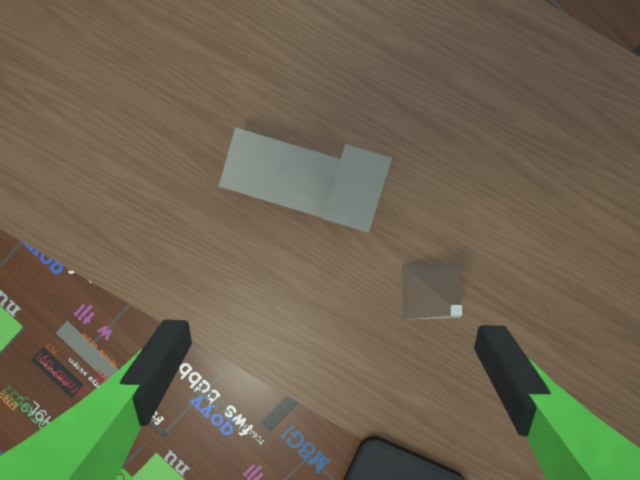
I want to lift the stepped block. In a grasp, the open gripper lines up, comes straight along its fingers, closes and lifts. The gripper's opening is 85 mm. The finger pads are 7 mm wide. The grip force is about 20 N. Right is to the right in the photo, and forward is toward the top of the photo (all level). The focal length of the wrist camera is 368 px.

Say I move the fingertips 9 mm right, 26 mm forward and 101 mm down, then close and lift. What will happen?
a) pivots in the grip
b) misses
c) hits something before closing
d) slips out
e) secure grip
d
